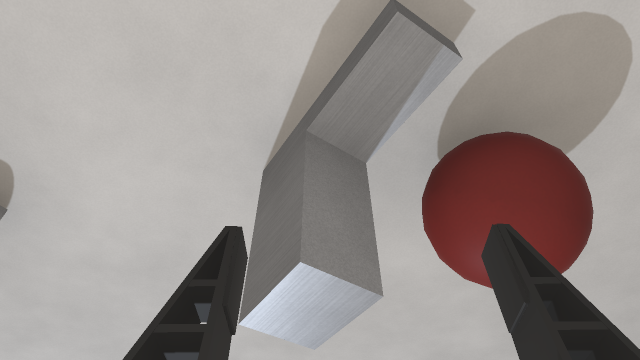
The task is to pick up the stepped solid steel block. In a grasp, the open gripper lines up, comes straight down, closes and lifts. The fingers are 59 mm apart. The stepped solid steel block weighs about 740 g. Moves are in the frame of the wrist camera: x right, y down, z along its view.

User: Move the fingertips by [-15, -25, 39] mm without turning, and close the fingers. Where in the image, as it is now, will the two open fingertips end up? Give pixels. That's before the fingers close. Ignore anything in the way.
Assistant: [220, 151] and [395, 149]

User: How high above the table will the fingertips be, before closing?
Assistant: 30 mm

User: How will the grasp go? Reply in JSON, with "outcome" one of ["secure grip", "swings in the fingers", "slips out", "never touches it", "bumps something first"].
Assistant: {"outcome": "slips out"}

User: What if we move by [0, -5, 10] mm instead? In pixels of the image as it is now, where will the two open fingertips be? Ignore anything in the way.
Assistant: [251, 218] and [471, 216]

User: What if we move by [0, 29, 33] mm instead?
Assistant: [262, 317] and [447, 316]

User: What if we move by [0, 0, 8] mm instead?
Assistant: [250, 237] and [474, 235]
